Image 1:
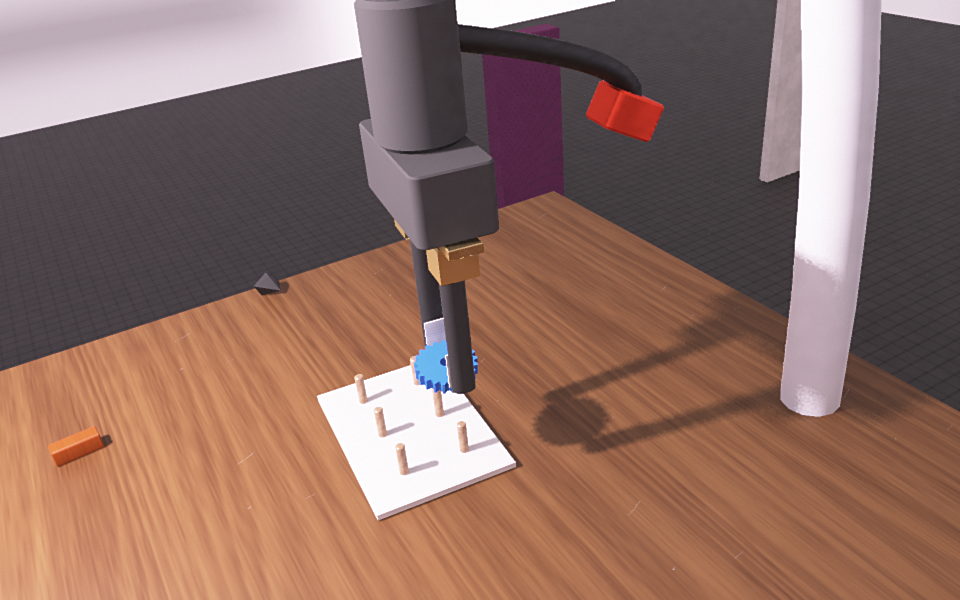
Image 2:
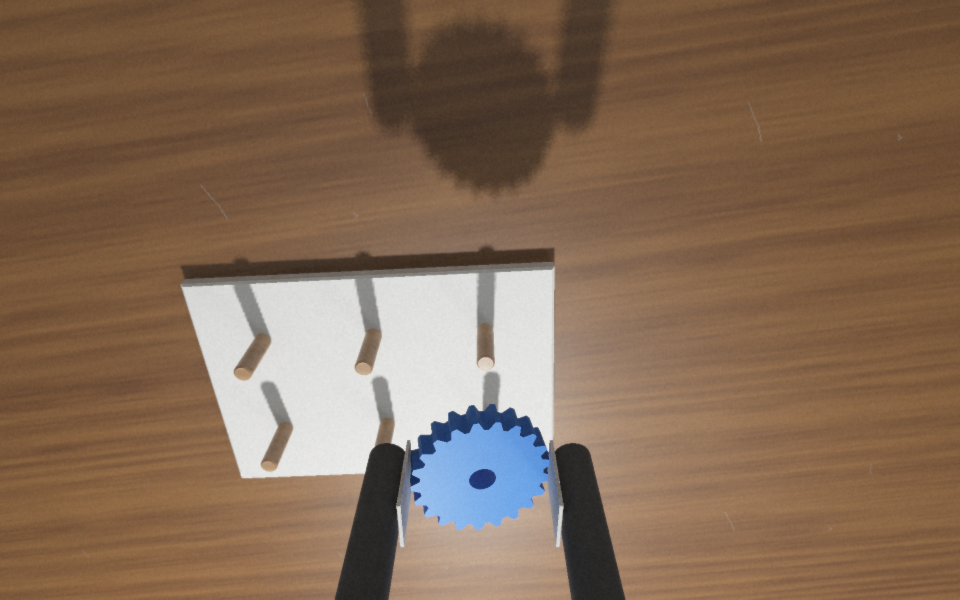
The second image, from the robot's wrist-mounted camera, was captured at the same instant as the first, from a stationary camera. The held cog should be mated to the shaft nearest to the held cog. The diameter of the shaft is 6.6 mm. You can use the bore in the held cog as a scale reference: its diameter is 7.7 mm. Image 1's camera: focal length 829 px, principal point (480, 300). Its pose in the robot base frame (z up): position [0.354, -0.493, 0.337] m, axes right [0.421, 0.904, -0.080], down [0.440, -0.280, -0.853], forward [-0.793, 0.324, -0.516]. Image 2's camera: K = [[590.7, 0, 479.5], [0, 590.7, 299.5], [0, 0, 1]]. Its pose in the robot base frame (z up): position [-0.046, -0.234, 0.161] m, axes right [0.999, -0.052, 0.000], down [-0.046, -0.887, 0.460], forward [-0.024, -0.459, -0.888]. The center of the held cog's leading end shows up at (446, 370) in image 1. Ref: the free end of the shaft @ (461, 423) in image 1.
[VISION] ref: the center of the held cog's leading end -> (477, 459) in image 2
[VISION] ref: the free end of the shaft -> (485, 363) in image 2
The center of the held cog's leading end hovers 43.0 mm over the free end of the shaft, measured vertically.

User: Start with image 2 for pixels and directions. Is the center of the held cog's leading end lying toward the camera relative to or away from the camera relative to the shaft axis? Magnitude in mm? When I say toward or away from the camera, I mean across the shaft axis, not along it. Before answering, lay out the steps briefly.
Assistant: Image 2: leading end at (477, 459), shaft at (485, 363)
Image 1: leading end at (446, 370), shaft at (461, 423)
Let g be the gap along the axis, d the offset away from image 2's camera, and s the offset to the right in image 2
s ≈ -2.7 mm
In image 2 it looks 27.7 mm out along the axis: 0.55 g + 0.83 d + 0.01 s = 27.7
In image 1 it looks 34.0 mm out along the axis: 0.77 g - 0.18 d - 0.61 s = 34.0
Solving: g = 43.1 mm, d = 4.8 mm
Answer: away, 4.8 mm
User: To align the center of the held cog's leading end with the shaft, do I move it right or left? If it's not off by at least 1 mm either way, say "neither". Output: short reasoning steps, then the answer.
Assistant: Leading end at (477, 459), shaft at (485, 363)
Gap along the axis ≈ 43.0 mm
Pushed straight on, it lands at (478, 375)
Its miss has a component of 7.6 px left
Scale that way ≈ 2.82 px/mm
Offset = 7.6 / 2.82 = 2.7 mm
Answer: right
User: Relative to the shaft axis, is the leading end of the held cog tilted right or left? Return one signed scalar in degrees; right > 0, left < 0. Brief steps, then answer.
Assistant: Leading end at (477, 459)
10 mm back along its center line: (483, 484)
If it were straight, that would be at (477, 484)
The difference has a component of 6.0 px right
At about 3.6 px/mm, that's 6.0 / 3.6 = 1.7 mm
Its back end leans asin(1.7 / 10) = 10° that way, so its leading end points left
Answer: -10
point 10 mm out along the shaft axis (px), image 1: (459, 411)
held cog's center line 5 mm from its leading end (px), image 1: (446, 365)
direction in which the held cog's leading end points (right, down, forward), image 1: [0.03, 0.76, 0.65]
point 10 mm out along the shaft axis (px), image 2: (485, 380)
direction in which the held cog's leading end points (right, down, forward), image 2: [-0.17, -0.46, 0.87]
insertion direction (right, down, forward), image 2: [0.00, -0.46, 0.89]
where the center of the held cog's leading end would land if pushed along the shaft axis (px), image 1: (453, 423)
